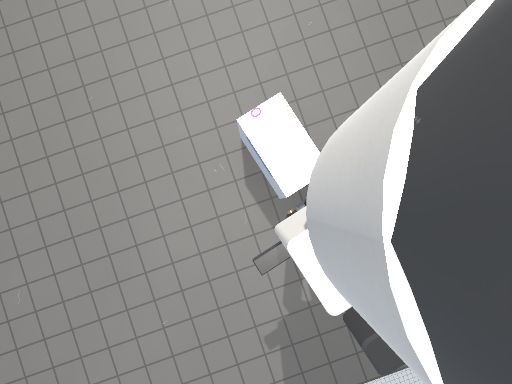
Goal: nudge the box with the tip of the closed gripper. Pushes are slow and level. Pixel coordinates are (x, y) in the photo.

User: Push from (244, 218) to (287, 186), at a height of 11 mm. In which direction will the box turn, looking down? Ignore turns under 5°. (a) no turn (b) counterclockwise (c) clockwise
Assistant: b
